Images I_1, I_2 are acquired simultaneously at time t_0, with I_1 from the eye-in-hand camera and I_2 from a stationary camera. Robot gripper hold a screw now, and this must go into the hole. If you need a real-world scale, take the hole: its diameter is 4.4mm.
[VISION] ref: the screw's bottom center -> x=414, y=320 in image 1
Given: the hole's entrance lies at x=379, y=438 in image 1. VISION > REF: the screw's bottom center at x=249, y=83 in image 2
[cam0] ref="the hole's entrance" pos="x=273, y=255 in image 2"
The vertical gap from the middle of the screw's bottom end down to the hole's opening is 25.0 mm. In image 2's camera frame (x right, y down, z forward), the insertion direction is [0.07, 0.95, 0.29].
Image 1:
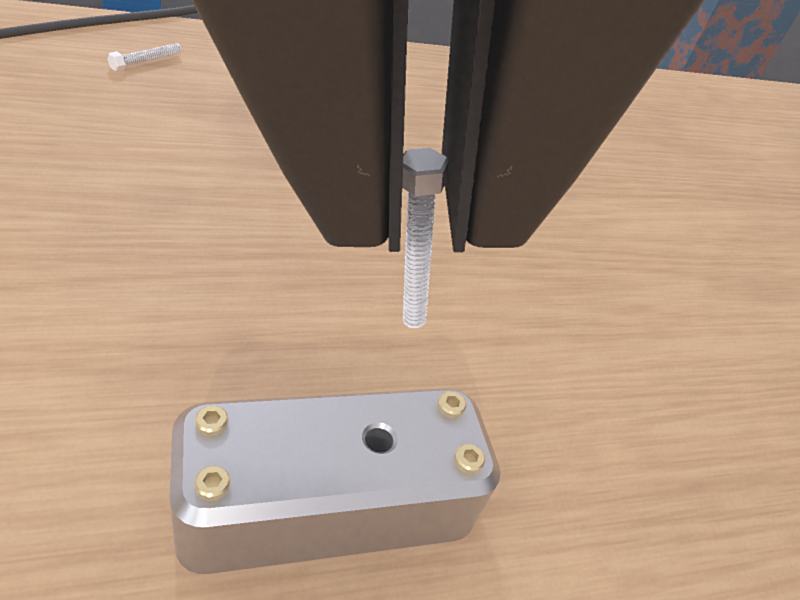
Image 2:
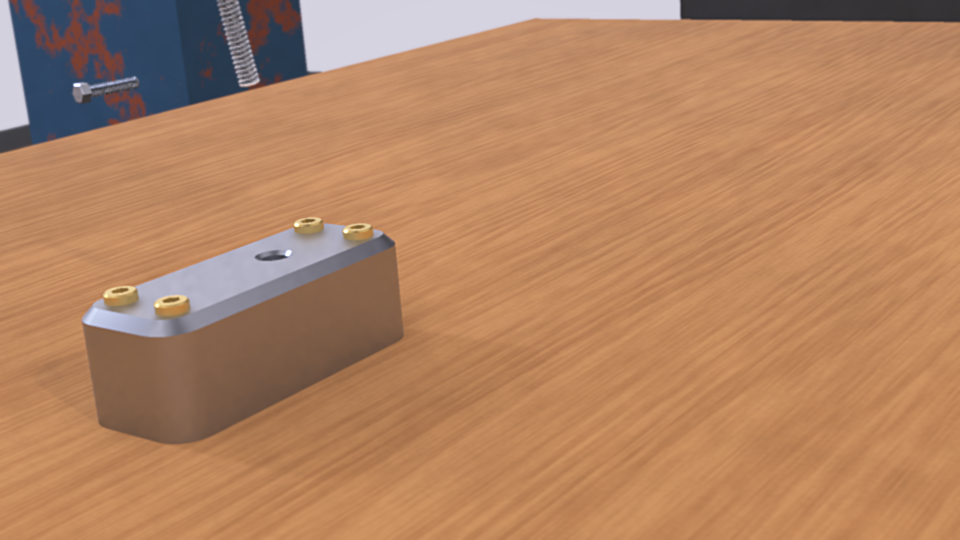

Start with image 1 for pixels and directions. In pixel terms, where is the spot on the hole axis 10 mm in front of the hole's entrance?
x=392, y=398

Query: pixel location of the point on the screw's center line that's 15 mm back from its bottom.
x=419, y=225

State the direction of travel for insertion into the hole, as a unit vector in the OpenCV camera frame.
[-0.20, 0.71, 0.67]

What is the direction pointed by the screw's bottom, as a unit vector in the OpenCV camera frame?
[-0.03, 0.72, 0.69]

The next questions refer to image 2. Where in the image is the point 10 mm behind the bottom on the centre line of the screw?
x=231, y=14

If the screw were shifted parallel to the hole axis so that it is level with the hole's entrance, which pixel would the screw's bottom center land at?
x=270, y=254

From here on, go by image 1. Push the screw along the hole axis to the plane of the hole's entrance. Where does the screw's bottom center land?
x=379, y=433

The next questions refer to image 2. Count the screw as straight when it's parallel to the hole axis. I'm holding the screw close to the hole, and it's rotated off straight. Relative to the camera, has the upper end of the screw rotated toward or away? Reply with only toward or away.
toward

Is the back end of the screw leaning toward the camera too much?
Yes

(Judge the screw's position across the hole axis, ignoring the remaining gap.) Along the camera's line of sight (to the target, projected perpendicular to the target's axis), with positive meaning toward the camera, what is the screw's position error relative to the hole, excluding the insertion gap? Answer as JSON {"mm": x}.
{"mm": -1}

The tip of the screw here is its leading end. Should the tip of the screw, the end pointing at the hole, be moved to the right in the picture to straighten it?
No

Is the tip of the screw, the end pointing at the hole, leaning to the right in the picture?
Yes

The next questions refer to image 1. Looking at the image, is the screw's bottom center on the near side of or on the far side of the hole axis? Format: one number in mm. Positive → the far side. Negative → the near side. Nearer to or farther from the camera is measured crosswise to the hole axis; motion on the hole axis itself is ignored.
1

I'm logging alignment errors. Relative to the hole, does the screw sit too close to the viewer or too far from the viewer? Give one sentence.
It sits too far from the viewer.

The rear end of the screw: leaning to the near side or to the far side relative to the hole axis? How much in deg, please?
2.8 deg to the near side

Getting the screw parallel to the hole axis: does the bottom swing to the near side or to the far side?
near side
